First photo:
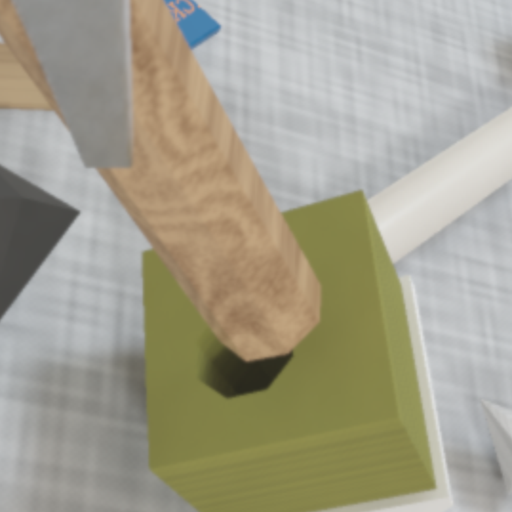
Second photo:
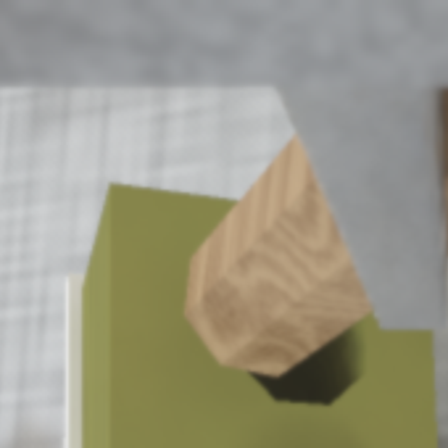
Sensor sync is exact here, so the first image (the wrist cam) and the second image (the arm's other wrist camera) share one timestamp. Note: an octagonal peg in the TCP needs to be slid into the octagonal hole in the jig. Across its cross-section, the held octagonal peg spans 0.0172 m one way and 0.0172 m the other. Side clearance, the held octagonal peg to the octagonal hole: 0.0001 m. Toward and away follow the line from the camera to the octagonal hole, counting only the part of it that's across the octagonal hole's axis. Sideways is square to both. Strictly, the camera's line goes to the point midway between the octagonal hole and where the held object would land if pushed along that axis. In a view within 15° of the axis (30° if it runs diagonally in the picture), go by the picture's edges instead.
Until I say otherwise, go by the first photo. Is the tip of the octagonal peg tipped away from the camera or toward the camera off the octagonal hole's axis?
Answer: Toward
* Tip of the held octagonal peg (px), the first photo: (269, 313)
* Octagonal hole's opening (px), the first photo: (243, 349)
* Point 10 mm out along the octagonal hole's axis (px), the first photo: (223, 322)
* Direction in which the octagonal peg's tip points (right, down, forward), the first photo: [0.42, 0.52, 0.74]
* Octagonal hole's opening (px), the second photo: (301, 340)
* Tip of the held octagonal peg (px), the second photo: (257, 302)
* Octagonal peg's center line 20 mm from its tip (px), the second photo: (304, 259)
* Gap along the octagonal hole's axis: 9.7 mm
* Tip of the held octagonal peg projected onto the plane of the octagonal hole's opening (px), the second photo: (241, 331)
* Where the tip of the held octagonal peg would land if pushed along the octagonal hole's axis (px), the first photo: (287, 340)
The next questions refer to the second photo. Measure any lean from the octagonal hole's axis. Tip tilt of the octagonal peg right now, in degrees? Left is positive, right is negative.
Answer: +3°
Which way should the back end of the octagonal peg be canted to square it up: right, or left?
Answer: It should be canted left.
